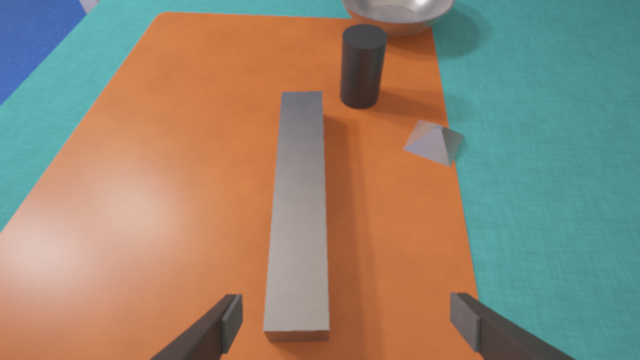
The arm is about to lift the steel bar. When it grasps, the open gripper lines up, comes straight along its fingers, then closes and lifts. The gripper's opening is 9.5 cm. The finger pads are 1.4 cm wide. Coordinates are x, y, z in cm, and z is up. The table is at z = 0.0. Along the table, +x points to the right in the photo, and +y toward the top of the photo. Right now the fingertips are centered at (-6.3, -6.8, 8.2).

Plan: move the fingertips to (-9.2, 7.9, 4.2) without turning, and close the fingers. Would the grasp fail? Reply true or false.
true
